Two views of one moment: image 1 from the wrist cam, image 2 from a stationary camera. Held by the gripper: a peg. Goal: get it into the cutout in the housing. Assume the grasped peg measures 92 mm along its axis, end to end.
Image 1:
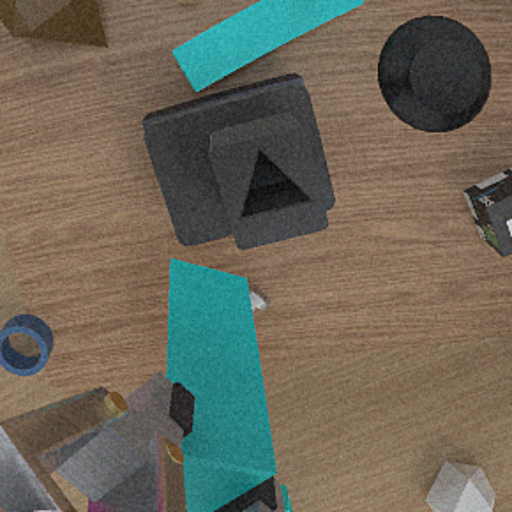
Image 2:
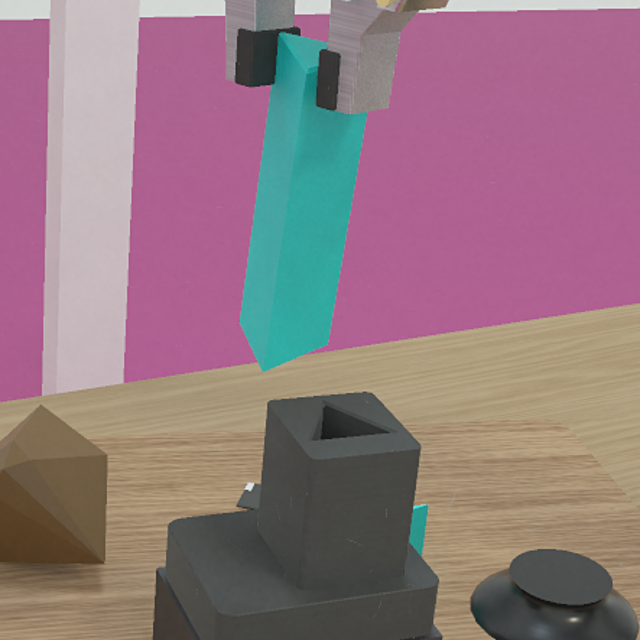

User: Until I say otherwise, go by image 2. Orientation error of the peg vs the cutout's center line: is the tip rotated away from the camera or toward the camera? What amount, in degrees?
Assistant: away, 8°

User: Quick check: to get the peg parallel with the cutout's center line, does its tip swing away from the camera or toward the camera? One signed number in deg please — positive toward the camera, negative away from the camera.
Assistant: 8

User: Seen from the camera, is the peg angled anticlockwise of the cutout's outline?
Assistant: Yes

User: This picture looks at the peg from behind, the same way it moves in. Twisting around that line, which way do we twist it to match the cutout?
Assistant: Clockwise.

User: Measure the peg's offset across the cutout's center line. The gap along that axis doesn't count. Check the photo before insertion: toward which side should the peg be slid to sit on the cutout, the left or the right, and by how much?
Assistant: The right, 22 mm

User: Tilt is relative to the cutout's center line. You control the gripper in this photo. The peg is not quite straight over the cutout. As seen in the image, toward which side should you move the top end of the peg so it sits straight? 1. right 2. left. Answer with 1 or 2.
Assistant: 2

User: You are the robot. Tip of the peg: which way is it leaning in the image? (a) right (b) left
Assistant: b

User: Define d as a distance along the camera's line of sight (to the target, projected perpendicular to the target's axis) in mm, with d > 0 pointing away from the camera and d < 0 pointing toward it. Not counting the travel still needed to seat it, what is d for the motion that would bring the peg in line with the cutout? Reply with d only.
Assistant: 28

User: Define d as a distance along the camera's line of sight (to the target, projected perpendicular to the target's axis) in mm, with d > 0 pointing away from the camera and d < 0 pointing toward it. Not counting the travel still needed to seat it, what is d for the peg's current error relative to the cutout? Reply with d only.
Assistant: -28
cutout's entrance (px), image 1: (270, 189)
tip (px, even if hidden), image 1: (202, 285)
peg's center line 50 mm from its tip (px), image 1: (206, 375)
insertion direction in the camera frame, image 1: [0.03, -0.55, 0.83]
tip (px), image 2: (276, 348)
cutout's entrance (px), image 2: (343, 424)
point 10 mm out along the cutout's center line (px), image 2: (346, 395)
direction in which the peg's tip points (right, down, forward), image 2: [-0.17, 0.84, 0.51]
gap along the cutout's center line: 36 mm
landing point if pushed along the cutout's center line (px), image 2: (267, 458)
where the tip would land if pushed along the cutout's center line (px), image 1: (203, 251)
